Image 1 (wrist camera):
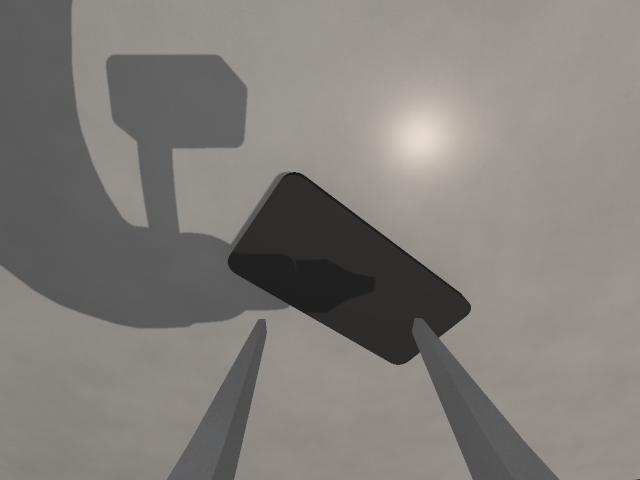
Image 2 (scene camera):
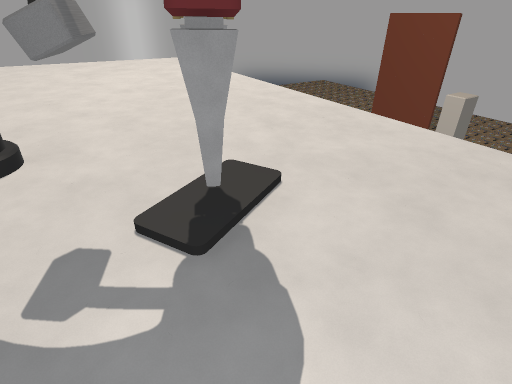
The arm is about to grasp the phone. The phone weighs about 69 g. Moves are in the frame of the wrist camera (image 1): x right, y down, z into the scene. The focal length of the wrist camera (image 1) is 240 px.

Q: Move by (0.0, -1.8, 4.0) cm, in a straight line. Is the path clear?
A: No

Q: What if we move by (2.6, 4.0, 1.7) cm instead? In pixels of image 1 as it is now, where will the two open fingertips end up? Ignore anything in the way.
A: (319, 388) and (448, 387)

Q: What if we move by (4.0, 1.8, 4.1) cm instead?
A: (342, 330) and (450, 330)

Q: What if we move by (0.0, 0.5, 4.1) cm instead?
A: (280, 309) and (388, 309)

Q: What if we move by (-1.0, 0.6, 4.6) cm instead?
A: (267, 309) and (371, 308)

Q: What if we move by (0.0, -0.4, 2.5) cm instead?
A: (275, 302) and (396, 301)

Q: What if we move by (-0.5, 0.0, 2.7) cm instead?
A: (268, 309) and (387, 308)

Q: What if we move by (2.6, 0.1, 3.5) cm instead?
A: (320, 306) and (433, 305)

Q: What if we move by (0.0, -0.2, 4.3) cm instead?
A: (280, 299) and (388, 299)
